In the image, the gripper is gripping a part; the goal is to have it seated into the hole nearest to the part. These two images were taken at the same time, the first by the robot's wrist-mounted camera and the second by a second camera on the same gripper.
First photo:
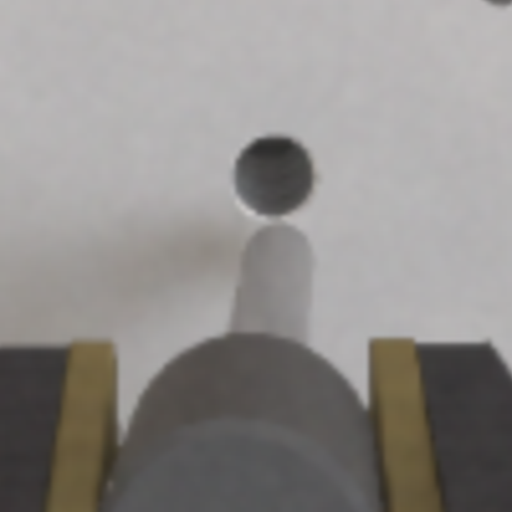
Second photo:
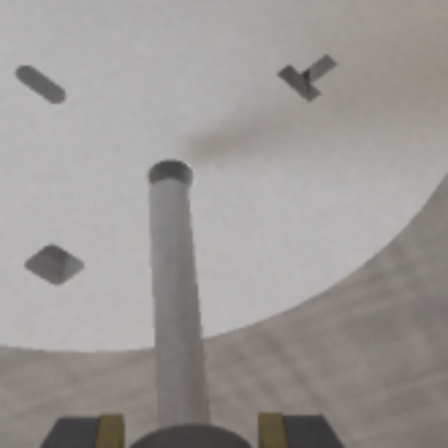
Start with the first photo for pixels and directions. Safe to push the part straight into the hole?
Not yet. Tilt the part's tail end 4° to the right, pivoting on its tip. Move the part 3.9 mm toward the top of the picture. Then guide it straight in.
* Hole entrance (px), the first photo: [273, 177]
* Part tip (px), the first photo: [278, 258]
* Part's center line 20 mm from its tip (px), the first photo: [264, 360]
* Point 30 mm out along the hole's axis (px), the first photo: [286, 306]
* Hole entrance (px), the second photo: [171, 178]
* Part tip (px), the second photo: [168, 193]
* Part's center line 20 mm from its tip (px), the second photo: [178, 334]
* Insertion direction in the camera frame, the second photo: [-0.01, -0.64, 0.77]
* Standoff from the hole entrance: 6.7 mm
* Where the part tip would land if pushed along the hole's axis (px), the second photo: [169, 155]
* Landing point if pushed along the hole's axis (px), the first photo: [276, 232]
